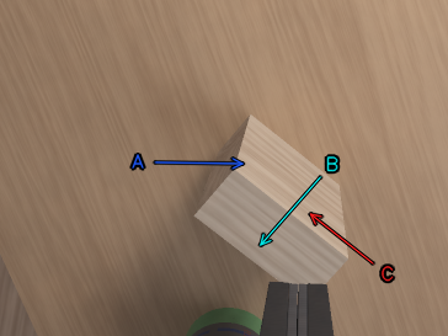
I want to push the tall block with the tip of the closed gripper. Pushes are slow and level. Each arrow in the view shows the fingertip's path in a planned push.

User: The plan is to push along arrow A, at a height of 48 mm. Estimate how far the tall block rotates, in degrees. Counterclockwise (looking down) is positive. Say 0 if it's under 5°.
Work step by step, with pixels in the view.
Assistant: The push goes from (155, 162) to (242, 163).
In the view, it goes mostly right.
The center of mass is at (275, 198). Projected to the push's height, it's at (275, 203).
The push's line passes above the center of mass.
Pushing right, above the center of mass, turns it clockwise.
Answer: -15
